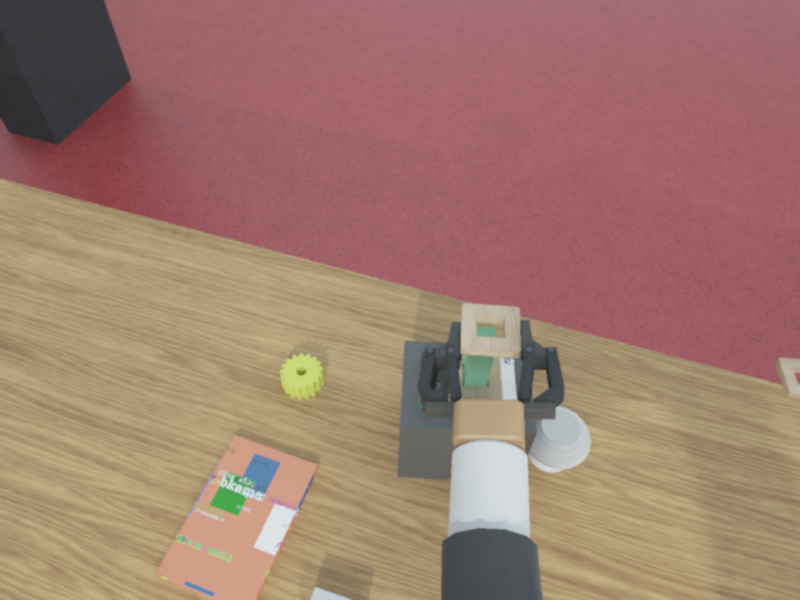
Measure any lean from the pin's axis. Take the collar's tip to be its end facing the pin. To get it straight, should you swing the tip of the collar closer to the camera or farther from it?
farther
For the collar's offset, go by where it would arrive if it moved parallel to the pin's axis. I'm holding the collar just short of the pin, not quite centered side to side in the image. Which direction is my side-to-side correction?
Leftward.
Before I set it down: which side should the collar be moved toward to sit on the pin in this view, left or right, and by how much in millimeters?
Left, 3.9 millimeters
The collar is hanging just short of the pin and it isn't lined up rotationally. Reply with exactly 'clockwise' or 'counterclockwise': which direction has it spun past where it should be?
clockwise
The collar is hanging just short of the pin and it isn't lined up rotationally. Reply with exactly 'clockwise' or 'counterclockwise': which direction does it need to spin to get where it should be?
counterclockwise
